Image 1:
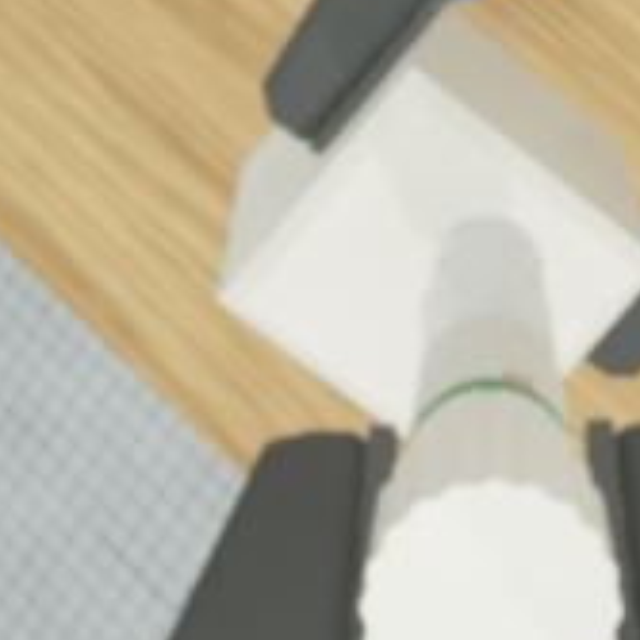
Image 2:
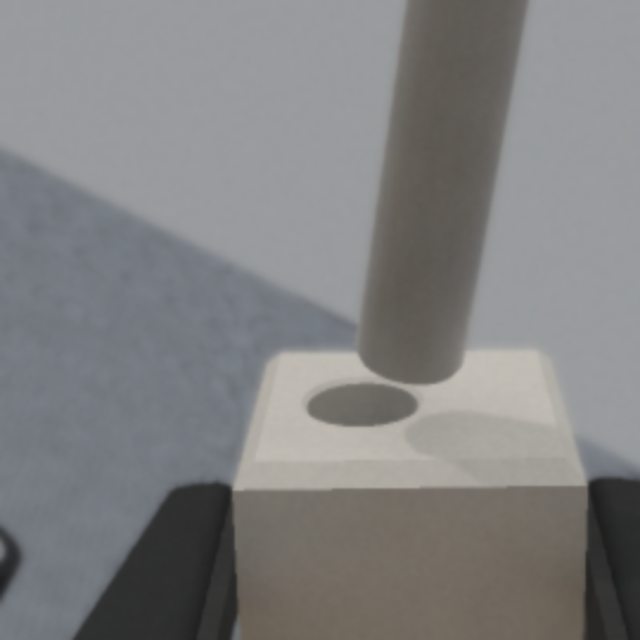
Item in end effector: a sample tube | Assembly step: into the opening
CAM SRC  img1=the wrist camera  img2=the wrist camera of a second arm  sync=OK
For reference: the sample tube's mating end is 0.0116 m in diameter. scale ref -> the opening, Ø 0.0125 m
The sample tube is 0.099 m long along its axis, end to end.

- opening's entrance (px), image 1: (480, 316)
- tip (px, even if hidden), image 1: (487, 268)
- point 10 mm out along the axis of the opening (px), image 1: (485, 354)
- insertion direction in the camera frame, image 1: [-0.09, -0.21, 0.97]
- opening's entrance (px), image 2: (362, 400)
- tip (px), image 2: (408, 359)
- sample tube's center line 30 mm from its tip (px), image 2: (453, 87)
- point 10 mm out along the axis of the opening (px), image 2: (360, 315)
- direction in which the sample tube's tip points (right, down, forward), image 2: [-0.15, 0.93, 0.35]
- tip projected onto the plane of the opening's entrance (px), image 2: (409, 425)
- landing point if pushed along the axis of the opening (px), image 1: (483, 242)
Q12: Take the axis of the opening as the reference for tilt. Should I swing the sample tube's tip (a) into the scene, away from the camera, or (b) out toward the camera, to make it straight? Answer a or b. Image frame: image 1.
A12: b
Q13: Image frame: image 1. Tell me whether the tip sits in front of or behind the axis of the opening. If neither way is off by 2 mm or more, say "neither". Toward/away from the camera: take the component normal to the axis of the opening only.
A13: in front
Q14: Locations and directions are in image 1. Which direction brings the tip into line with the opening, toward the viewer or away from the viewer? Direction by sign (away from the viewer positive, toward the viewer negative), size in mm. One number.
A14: 8.3
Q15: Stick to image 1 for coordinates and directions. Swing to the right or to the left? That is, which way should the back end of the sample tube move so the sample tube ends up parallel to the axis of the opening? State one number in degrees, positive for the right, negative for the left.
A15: 2
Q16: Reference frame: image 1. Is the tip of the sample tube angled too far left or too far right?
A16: Too far right
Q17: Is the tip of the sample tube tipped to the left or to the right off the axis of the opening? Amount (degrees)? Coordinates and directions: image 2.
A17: left, 9 degrees
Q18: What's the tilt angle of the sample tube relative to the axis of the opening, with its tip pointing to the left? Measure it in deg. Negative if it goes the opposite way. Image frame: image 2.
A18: 9
